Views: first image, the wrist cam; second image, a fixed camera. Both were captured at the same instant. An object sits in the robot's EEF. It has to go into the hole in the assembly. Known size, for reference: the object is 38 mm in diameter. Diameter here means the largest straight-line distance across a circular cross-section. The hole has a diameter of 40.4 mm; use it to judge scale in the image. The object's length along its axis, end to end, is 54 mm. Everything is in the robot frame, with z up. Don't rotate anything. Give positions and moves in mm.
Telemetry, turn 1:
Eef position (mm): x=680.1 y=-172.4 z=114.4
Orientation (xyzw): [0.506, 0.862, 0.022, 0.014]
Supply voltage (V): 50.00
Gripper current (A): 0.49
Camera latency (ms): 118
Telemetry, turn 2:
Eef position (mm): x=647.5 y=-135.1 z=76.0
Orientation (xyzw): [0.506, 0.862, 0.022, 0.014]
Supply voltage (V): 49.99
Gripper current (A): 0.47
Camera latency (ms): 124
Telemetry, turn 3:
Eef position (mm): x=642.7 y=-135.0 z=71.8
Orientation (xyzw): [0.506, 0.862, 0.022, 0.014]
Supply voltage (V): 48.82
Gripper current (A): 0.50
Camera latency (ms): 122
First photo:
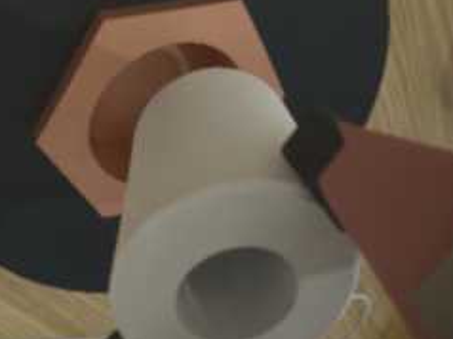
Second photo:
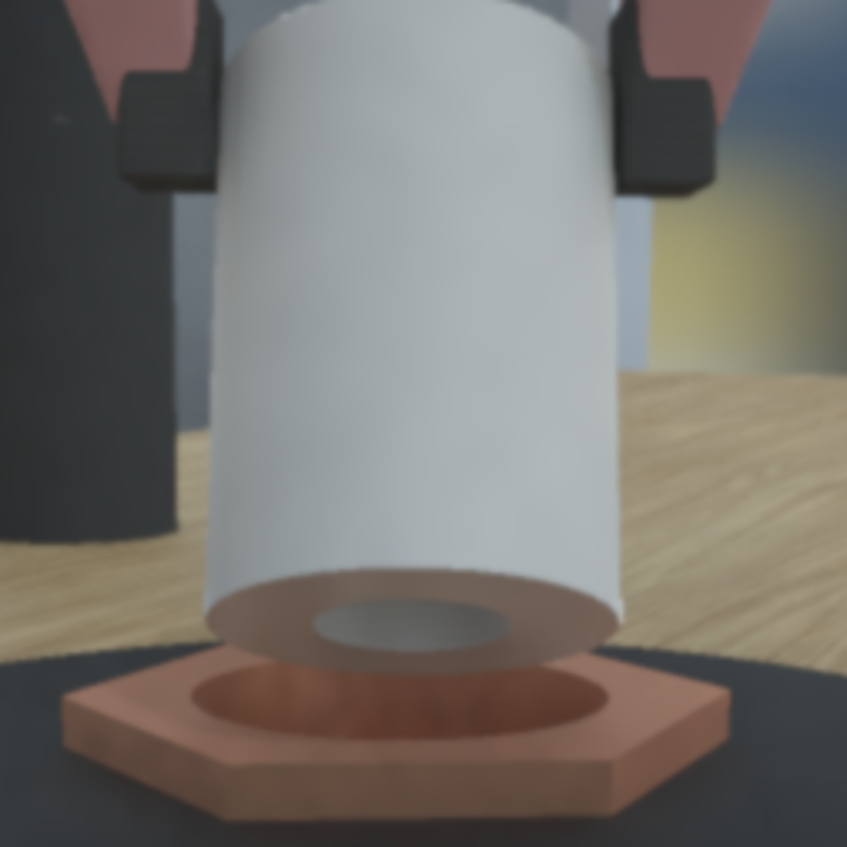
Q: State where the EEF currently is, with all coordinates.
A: x=642.7 y=-135.0 z=71.8
